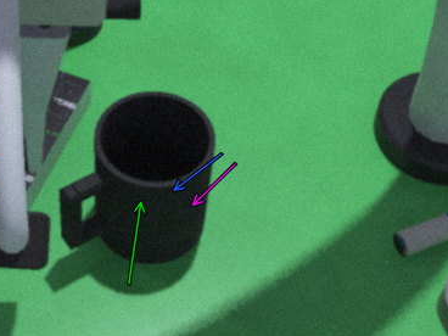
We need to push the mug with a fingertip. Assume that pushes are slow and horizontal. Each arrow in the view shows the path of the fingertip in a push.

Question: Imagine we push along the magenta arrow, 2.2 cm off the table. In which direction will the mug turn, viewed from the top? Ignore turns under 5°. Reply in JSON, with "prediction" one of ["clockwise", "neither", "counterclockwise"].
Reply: {"prediction": "clockwise"}
